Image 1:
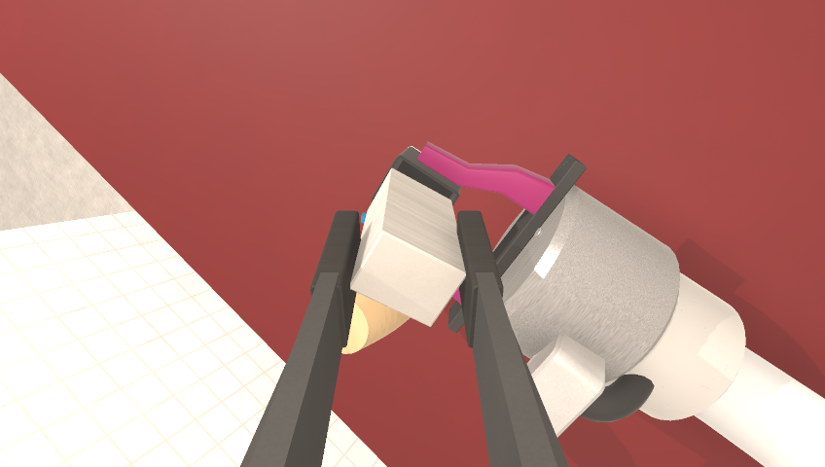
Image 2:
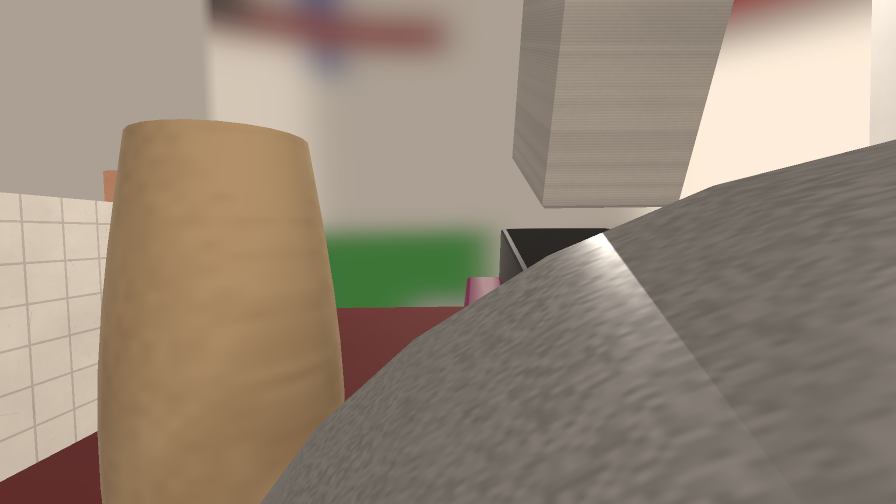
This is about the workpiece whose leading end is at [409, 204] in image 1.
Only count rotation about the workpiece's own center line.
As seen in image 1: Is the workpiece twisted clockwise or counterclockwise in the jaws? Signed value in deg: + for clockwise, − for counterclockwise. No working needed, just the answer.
30

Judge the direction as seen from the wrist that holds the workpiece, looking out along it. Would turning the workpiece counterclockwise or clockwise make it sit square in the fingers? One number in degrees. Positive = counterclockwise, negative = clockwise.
30

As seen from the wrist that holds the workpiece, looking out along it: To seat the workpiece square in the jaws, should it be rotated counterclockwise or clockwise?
counterclockwise
